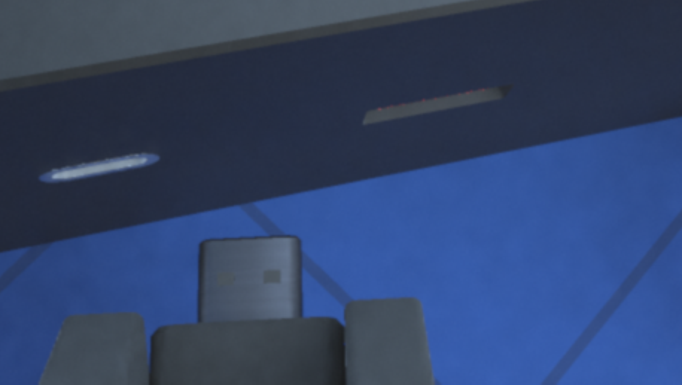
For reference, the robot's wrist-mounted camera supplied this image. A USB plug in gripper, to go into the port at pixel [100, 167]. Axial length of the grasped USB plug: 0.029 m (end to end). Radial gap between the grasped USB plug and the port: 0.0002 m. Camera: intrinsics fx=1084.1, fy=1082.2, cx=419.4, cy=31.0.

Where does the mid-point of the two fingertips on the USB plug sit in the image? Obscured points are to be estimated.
(251, 382)

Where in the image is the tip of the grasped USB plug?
(250, 239)

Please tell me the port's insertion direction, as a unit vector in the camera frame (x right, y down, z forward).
[-0.22, -0.93, 0.29]

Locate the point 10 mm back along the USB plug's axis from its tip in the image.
(250, 367)

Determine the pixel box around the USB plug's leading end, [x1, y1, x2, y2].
[198, 234, 301, 245]

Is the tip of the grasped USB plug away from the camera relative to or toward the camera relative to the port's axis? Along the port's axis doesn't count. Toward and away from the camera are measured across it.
Toward

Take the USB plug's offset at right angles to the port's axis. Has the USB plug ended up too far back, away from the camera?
No

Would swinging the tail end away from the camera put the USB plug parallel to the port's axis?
Yes

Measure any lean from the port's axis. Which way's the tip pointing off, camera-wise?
Away from the camera.

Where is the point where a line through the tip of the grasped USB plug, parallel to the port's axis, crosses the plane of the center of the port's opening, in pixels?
(226, 108)

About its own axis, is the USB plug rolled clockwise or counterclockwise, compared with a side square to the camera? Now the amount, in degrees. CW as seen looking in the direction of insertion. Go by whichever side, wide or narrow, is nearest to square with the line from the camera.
5 degrees counterclockwise

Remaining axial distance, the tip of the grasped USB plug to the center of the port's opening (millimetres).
11.3 mm

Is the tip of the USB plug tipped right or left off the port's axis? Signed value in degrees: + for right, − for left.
10

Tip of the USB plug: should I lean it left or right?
Left.

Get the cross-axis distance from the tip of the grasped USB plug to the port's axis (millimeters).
17.6
